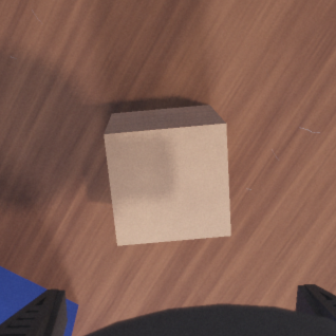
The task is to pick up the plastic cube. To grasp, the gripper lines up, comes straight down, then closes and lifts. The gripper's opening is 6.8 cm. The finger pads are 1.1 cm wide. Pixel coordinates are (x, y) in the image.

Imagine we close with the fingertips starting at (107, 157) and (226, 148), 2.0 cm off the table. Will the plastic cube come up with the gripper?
Yes
